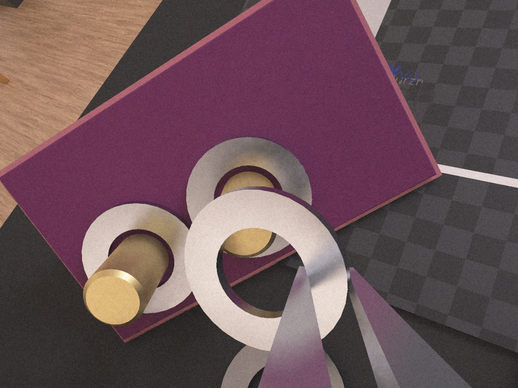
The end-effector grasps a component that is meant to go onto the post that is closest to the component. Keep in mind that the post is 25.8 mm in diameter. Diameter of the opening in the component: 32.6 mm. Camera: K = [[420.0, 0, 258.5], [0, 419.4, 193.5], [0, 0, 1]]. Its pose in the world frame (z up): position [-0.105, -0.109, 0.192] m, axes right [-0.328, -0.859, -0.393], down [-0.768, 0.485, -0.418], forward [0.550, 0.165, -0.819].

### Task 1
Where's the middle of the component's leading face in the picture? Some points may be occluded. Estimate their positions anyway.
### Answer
(264, 268)
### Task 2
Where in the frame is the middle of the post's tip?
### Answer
(243, 228)
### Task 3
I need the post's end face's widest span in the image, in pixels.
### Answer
58 px
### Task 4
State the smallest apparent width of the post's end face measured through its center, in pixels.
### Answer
54 px
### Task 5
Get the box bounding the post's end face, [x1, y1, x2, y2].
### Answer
[214, 201, 271, 255]
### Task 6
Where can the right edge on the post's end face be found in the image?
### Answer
(272, 231)
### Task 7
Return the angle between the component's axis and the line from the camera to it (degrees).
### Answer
33 deg
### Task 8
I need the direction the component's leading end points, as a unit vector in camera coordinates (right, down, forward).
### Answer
[0.38, -0.25, 0.89]
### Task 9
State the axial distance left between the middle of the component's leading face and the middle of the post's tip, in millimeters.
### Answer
16.6 mm
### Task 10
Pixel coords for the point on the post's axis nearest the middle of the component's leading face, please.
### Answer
(240, 246)
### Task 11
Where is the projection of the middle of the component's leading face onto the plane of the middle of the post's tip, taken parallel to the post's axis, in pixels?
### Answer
(265, 249)
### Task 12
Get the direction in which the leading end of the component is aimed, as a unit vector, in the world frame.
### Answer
[0.56, -0.30, -0.77]
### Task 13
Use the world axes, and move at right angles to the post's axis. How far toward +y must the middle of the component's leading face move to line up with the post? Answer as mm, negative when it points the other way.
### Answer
3.0
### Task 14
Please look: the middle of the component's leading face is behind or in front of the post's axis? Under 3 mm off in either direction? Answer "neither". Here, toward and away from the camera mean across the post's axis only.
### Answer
Behind
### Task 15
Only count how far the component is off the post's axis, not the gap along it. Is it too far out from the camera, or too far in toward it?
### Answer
Too far out from the camera, 7.3 mm.
